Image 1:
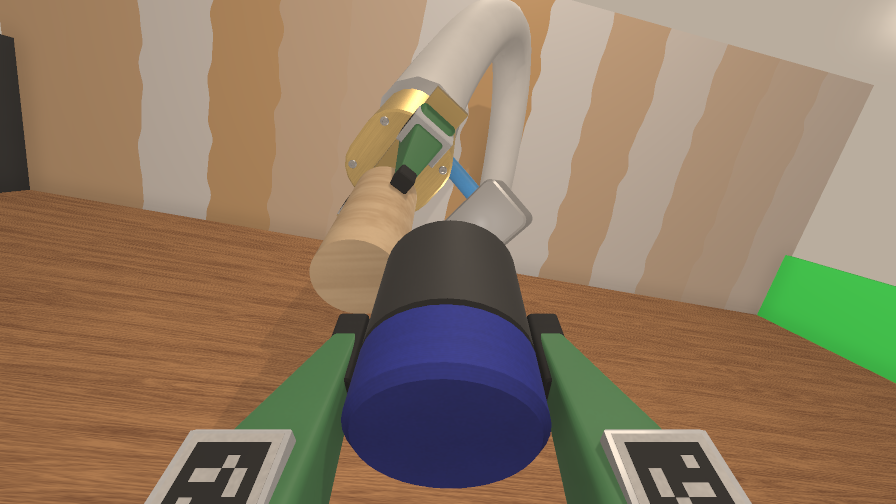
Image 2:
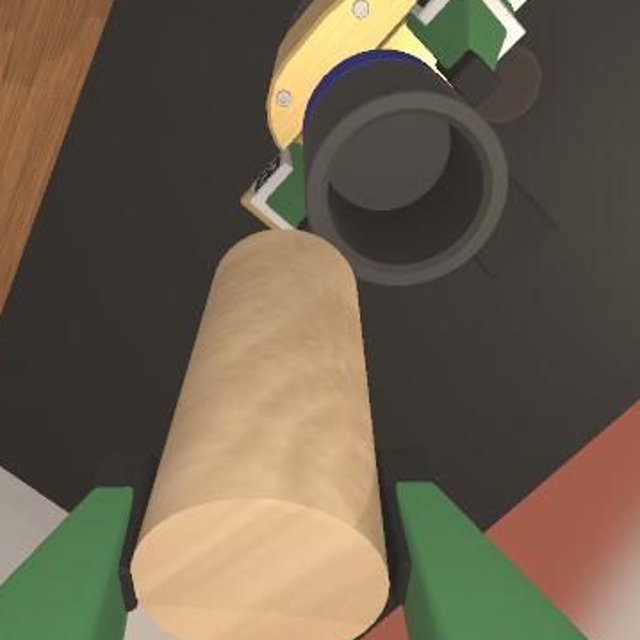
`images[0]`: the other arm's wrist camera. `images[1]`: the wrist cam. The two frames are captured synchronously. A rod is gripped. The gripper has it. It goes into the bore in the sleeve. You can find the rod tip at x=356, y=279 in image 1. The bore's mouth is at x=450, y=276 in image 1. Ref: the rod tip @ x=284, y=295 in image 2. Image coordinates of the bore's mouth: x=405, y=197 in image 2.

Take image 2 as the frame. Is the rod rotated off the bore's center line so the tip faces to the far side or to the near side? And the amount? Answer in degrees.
Near side, 1°

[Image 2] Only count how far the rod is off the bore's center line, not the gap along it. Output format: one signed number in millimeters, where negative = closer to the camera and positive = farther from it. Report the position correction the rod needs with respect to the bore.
-16.1

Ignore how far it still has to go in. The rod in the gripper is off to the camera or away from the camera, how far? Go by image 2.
Away from the camera, 16.1 mm.

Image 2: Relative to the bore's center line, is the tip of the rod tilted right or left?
Right

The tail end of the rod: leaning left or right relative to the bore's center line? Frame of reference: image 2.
Left
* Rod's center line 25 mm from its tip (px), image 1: x=369, y=242
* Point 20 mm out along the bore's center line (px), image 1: x=451, y=245
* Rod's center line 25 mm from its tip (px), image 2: x=278, y=361
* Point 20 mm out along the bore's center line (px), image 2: x=422, y=235
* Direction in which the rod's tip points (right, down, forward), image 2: [0.03, -0.55, 0.83]
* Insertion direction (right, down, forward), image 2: [0.01, -0.54, 0.84]
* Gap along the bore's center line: 4.2 mm
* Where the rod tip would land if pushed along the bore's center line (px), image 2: x=284, y=286
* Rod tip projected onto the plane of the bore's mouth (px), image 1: x=353, y=286

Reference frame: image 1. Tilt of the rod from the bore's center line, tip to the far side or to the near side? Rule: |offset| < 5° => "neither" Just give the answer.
neither
